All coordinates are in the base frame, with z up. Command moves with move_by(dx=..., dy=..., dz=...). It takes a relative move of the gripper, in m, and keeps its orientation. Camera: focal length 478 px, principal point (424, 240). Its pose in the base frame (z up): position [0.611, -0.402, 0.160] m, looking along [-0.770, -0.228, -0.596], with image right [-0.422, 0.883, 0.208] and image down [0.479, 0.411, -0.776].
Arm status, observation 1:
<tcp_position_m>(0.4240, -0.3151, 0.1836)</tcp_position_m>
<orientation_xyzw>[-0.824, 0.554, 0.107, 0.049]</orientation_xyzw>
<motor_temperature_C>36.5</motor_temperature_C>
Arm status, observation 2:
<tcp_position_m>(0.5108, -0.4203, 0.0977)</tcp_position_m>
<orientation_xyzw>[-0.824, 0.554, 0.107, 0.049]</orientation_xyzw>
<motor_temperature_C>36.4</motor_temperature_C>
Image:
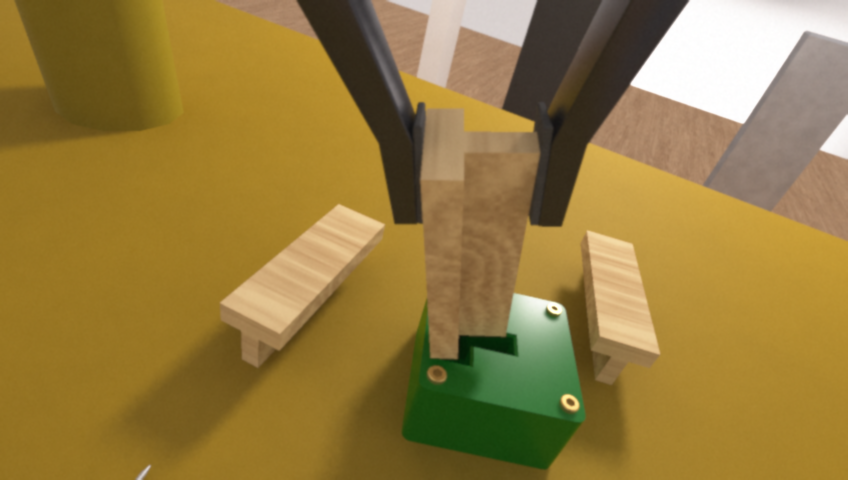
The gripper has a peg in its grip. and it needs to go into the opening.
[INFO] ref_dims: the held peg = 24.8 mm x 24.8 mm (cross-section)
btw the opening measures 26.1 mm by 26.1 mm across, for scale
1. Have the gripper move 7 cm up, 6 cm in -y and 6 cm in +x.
move_by(dx=0.0600, dy=-0.0600, dz=0.0700)
